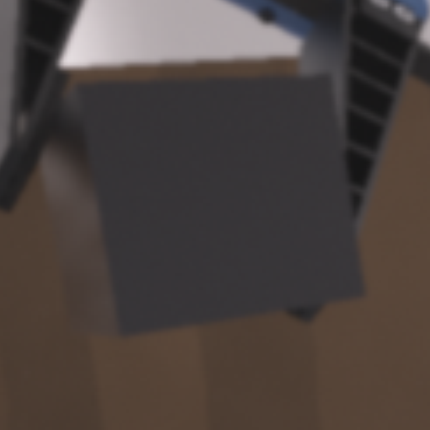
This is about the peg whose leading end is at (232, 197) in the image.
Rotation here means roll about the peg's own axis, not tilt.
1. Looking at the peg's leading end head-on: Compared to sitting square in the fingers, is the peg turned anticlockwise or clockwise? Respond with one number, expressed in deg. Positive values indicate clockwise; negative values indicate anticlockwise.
-30
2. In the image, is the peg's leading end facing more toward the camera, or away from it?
Toward
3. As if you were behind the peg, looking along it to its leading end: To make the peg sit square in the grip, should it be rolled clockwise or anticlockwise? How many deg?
30° anticlockwise
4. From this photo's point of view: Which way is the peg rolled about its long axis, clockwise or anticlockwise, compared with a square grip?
Anticlockwise
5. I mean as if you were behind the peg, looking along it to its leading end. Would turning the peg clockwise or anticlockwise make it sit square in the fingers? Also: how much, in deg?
30° anticlockwise
